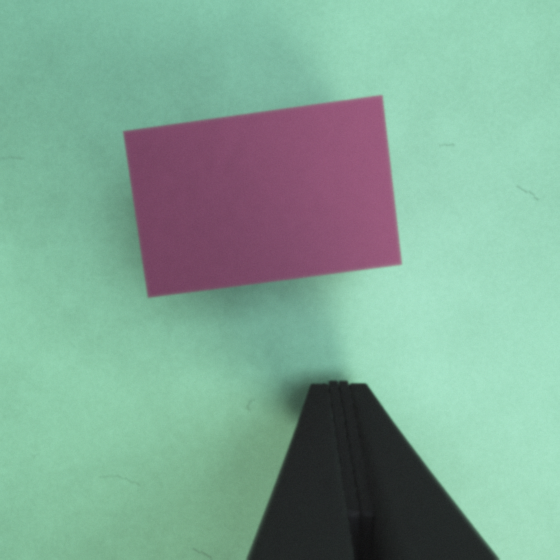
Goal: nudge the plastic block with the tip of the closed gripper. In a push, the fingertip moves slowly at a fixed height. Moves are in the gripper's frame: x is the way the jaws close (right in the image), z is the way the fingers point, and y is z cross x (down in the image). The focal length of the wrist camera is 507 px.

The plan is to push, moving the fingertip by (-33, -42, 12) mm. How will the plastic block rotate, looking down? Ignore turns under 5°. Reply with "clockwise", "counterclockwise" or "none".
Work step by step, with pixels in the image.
The push goes from (337, 413) to (190, 223).
In the image, it goes mostly up.
The center of mass is at (267, 205). Projected to the push's height, it's at (270, 210).
The push's line passes left of the center of mass.
Pushing up, left of the center of mass, turns it clockwise.
Answer: clockwise
